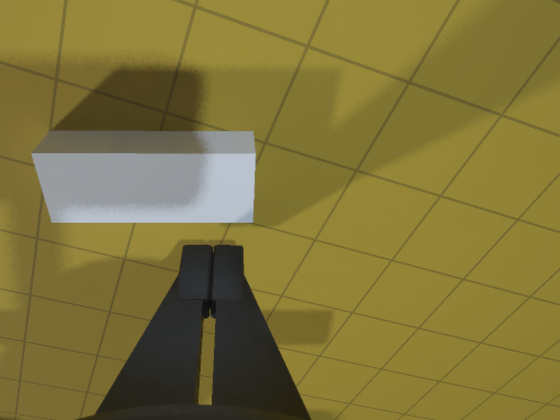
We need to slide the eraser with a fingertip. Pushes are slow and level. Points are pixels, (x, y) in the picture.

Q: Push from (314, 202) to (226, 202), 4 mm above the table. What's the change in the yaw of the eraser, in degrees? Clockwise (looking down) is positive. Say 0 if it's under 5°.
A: 9
